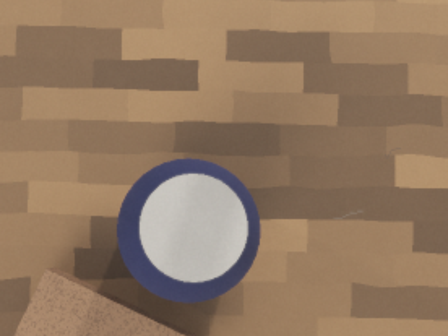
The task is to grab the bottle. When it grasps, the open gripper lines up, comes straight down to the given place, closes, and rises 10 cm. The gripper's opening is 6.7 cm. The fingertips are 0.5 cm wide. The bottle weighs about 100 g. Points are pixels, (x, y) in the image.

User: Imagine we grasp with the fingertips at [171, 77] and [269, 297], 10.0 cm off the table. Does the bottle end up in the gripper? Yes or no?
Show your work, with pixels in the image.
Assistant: Way in: clear.
The fingers overlap it by 1.7 cm from their tips.
They only catch its edge, so the first finger pushes it aside.
Answer: No
